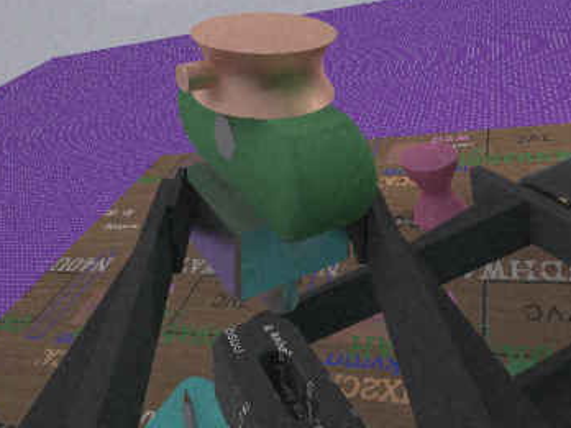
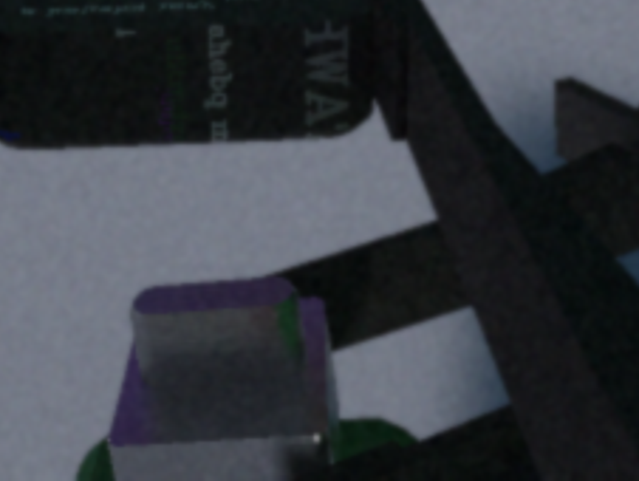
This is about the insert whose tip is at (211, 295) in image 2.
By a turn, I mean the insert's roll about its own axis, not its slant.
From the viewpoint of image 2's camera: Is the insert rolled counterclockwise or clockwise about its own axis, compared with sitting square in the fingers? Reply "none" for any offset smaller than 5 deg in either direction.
Clockwise
